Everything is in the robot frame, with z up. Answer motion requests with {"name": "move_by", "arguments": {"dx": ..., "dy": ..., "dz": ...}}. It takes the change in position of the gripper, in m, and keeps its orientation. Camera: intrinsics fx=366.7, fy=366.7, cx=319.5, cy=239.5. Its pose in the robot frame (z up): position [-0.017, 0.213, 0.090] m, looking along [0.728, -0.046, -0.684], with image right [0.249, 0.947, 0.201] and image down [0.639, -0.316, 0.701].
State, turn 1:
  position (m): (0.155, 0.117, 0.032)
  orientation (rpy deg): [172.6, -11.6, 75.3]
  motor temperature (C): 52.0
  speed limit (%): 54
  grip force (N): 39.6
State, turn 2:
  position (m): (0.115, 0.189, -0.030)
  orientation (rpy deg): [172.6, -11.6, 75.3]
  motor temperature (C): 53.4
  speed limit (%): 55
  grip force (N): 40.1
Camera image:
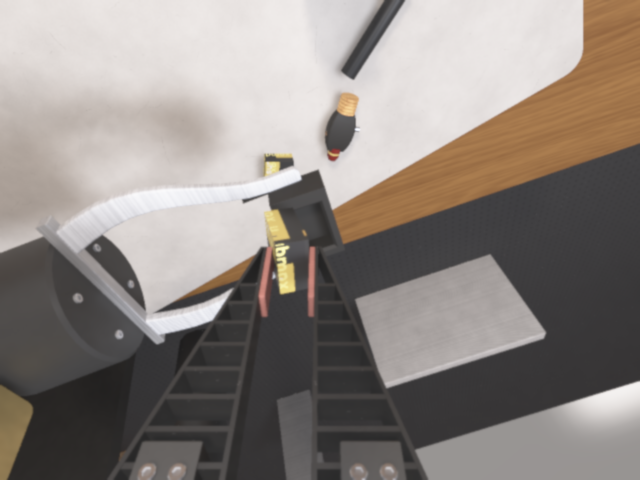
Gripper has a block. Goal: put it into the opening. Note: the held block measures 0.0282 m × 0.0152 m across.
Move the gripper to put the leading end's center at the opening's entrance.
{"name": "move_by", "arguments": {"dx": 0.008, "dy": 0.016, "dz": -0.002}}
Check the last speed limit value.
55%
